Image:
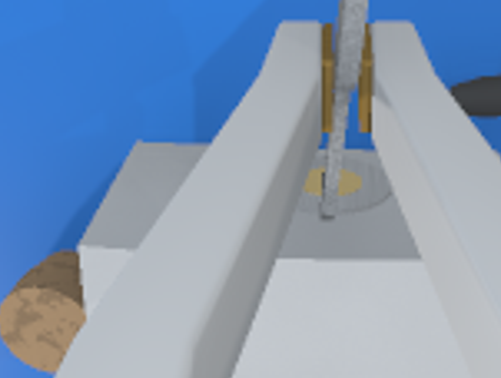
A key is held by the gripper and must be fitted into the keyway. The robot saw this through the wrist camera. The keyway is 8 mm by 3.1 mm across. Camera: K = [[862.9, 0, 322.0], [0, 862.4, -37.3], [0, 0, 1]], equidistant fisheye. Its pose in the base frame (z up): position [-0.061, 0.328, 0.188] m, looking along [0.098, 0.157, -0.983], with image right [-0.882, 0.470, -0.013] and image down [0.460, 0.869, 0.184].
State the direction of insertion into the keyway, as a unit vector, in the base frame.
[0.49, 0.87, 0.00]

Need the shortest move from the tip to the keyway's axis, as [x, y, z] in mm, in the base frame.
[-0.4, 0.2, -16.2]

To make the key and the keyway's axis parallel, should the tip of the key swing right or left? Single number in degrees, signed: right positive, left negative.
4

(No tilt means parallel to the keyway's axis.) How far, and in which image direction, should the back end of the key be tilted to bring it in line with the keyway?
4° to the left

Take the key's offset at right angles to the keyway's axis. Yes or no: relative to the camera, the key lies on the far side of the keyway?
No

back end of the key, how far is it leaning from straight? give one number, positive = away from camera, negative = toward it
-7°

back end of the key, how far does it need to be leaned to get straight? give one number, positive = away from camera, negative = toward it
+7°

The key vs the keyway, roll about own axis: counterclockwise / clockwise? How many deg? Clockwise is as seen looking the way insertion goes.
Can't tell exactly from this view: somewhere between 28 deg clockwise and 11 deg counterclockwise. A closer look or another angle would help.

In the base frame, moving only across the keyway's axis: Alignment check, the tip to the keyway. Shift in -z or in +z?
-z
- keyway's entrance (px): (329, 181)
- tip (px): (326, 216)
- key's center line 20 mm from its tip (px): (338, 122)
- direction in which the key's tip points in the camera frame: [-0.10, 0.95, 0.31]

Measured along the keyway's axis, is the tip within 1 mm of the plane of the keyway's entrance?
yes
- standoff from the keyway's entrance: 0 mm
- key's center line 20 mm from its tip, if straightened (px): (329, 115)
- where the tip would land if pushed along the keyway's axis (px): (326, 218)
